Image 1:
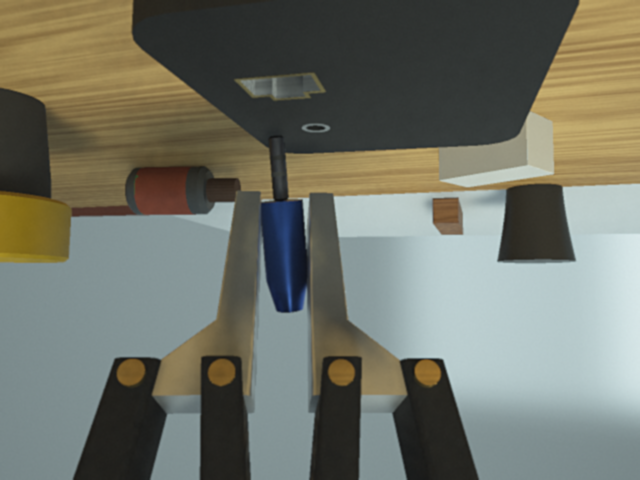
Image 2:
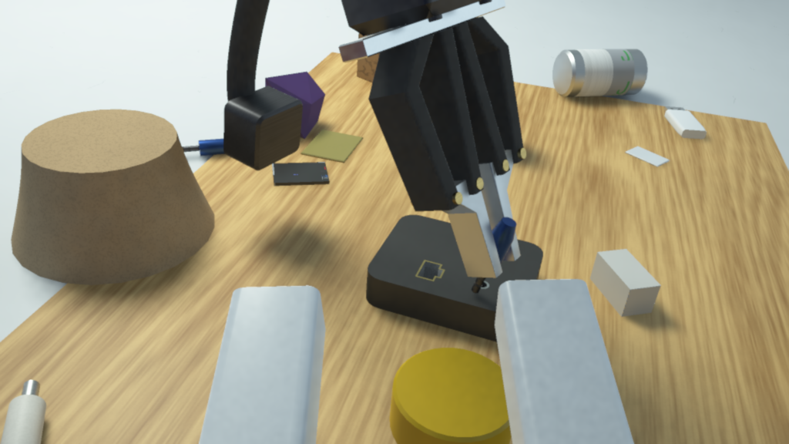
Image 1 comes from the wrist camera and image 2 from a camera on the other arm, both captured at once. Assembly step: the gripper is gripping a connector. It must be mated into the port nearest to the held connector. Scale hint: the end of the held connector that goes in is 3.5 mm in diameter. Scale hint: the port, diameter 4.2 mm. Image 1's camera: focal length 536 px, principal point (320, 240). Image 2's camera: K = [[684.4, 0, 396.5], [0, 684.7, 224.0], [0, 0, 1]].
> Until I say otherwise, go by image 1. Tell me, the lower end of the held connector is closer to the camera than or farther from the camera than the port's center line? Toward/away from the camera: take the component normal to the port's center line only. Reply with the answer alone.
Farther
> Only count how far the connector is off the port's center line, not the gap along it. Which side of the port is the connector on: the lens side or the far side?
the far side
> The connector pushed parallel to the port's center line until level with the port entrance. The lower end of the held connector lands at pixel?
(276, 127)
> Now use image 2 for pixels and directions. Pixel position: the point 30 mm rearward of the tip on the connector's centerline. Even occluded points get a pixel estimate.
(501, 237)
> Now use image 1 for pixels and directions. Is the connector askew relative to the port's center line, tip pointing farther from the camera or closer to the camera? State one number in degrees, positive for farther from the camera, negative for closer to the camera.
-12
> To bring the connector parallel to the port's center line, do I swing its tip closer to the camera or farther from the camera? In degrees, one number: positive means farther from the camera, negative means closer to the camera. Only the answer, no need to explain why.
12
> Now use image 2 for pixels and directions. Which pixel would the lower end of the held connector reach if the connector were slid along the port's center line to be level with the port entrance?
(474, 294)
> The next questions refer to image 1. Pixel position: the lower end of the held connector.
(276, 135)
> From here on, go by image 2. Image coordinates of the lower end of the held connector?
(474, 291)
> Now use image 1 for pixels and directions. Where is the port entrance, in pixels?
(315, 127)
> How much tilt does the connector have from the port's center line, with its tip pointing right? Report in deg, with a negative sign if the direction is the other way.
-5
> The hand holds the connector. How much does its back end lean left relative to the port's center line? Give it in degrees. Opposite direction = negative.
-5
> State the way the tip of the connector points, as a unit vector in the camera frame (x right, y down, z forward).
[-0.07, -0.99, -0.13]
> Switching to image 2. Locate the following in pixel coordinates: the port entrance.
(482, 284)
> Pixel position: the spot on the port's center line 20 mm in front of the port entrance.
(488, 247)
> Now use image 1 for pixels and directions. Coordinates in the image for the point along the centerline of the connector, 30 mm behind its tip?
(286, 272)
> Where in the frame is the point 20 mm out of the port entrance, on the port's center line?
(314, 220)
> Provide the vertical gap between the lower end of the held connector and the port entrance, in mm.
1.8 mm
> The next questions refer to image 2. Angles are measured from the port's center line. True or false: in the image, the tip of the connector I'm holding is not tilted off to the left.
False
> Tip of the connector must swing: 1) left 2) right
2
